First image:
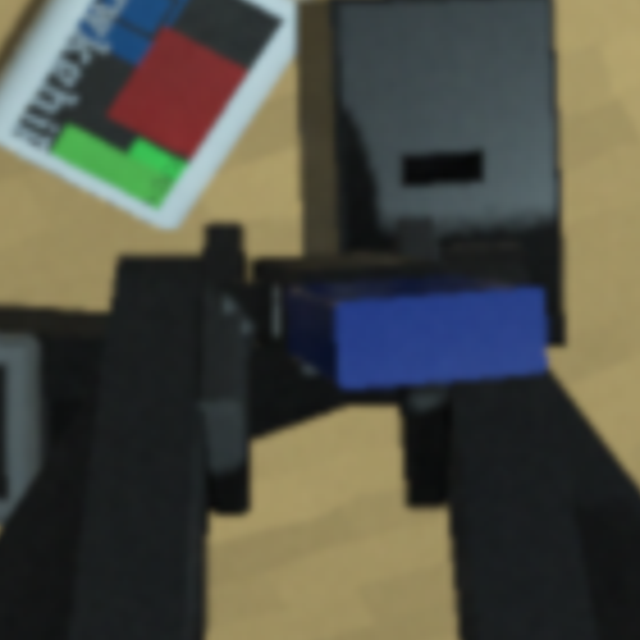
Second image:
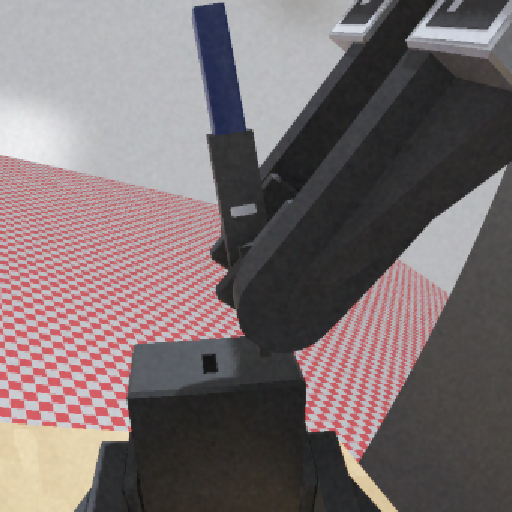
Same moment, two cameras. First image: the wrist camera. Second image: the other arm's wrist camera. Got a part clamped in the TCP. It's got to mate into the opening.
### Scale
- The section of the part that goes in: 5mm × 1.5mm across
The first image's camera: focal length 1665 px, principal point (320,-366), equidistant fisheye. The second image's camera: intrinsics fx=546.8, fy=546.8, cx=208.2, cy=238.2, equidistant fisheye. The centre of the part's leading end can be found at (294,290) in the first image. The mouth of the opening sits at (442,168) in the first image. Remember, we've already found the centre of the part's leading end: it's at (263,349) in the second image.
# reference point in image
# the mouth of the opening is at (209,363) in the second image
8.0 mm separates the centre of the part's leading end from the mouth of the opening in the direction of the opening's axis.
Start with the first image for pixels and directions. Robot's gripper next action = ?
Tilt the part's rear end 4 degrees left and 7 degrees down in the image, pivoting on its tip. Shift the part 11 mm right and 7 mm up in the image. Then slide it straight in.
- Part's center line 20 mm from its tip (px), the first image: (345,307)
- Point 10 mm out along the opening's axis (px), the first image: (465,182)
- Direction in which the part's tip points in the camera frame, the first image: [-0.15, 0.34, 0.93]
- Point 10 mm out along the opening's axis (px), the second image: (206,305)
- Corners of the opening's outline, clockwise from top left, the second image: (201,354), (215,353), (217,372), (203,373)
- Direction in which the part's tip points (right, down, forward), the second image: [0.17, 0.96, 0.23]
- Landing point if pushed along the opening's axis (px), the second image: (263,399)
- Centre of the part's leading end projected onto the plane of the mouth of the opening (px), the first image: (286,271)
